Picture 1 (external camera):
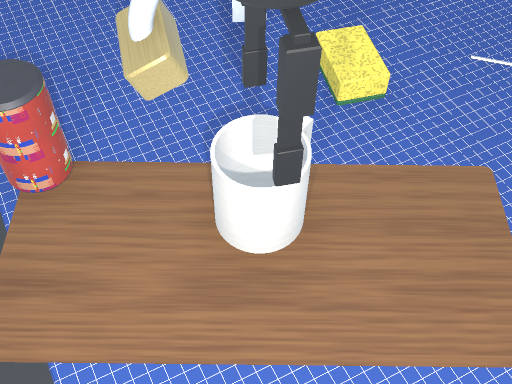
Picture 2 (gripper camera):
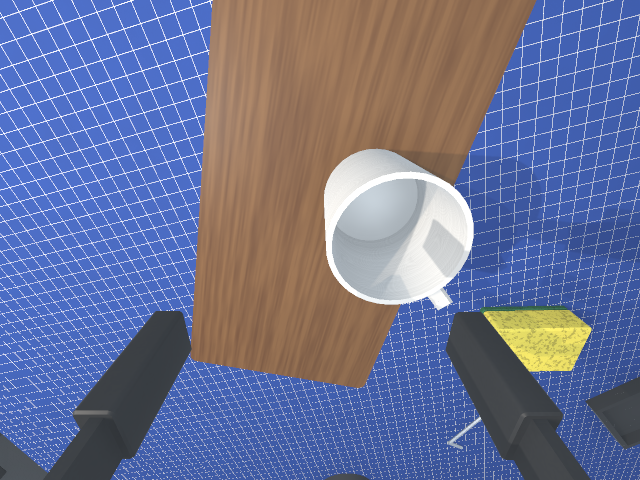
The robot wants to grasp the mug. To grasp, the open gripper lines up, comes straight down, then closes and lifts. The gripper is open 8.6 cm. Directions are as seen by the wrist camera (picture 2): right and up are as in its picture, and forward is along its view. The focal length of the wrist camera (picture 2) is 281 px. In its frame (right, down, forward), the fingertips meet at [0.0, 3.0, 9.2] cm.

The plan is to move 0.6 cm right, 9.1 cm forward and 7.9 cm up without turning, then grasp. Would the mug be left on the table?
Yes.

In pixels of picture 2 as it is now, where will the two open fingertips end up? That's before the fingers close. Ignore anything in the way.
[262, 165] and [394, 166]

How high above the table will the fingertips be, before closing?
5.9 cm

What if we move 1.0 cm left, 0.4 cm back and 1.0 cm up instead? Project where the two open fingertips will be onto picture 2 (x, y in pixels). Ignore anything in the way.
[150, 304] and [422, 305]

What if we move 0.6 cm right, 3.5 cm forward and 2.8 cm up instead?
[238, 244] and [427, 245]

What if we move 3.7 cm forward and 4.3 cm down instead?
[226, 397] and [411, 397]

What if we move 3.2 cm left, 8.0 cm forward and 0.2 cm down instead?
[197, 291] and [337, 291]

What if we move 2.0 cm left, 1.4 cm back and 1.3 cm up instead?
[94, 300] and [402, 301]

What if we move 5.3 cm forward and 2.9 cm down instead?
[236, 353] and [402, 353]

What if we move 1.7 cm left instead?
[137, 330] and [399, 331]

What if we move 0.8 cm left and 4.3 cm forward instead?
[212, 302] and [391, 302]
